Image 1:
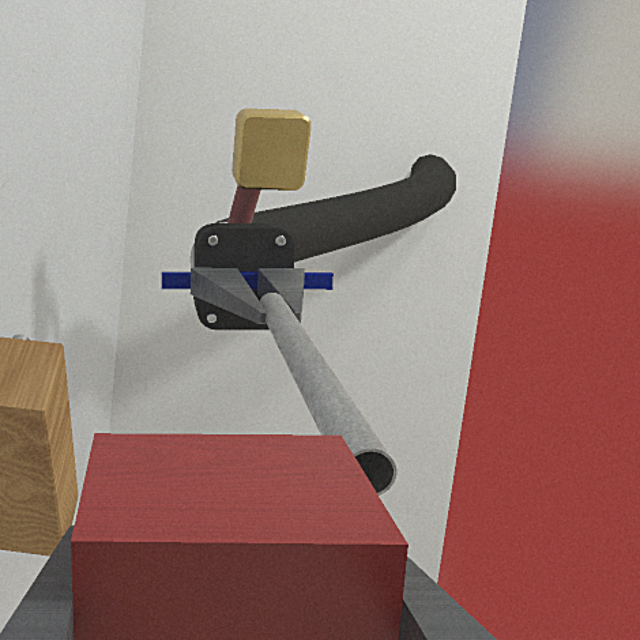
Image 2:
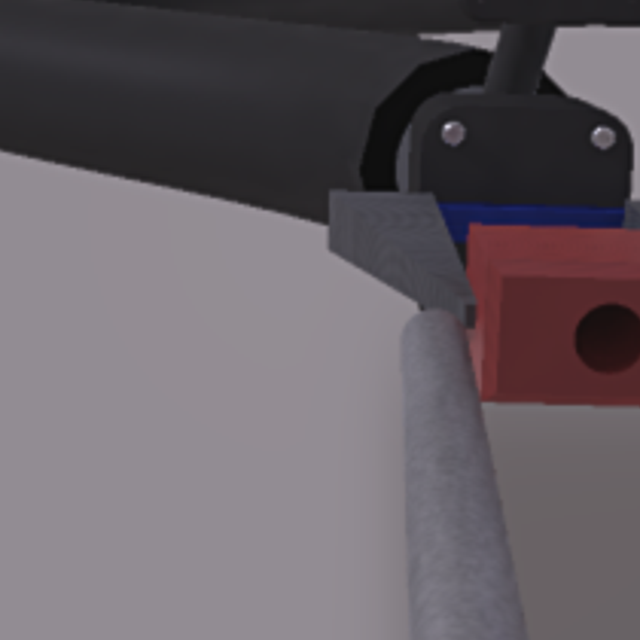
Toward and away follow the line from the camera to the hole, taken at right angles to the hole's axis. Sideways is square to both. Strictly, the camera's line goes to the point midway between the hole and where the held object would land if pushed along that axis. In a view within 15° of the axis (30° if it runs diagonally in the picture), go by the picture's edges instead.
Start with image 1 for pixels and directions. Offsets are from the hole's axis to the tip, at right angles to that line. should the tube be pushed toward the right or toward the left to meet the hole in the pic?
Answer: toward the left

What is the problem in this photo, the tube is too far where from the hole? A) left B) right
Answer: B

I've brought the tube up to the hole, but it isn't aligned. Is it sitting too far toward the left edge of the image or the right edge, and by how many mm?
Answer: The right edge, 25.5 mm

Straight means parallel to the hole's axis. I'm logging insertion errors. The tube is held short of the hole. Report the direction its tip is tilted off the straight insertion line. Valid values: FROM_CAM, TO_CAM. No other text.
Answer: TO_CAM
